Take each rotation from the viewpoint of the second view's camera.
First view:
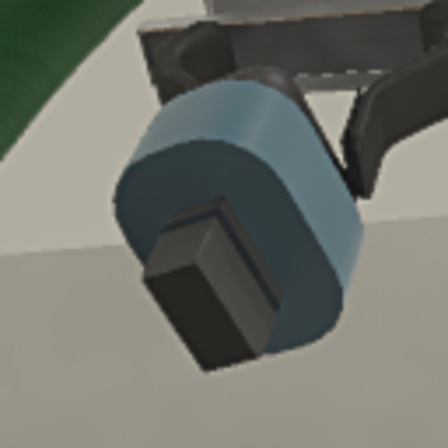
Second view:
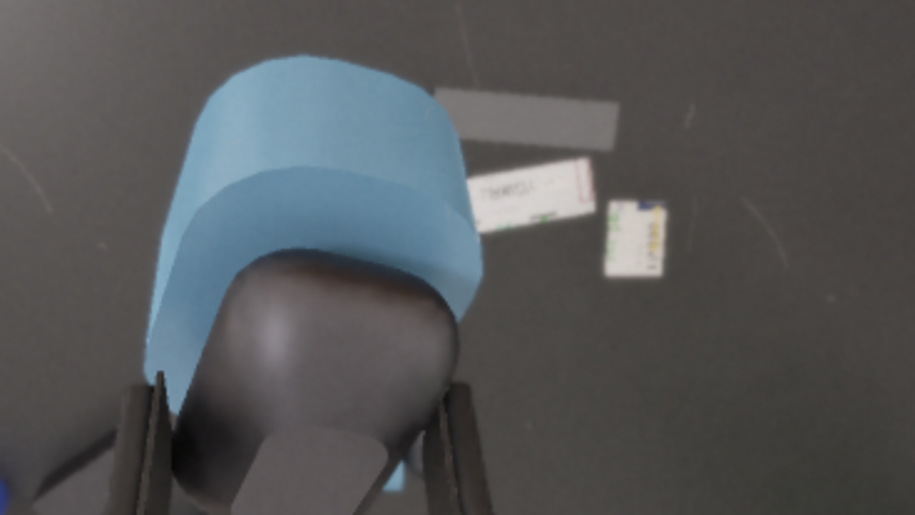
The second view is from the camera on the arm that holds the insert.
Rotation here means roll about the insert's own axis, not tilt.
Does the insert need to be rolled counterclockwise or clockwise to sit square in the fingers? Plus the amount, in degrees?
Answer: counterclockwise, 18°

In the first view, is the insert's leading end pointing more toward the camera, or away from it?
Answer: toward

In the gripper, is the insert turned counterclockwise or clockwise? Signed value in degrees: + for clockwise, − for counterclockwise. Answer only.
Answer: 18
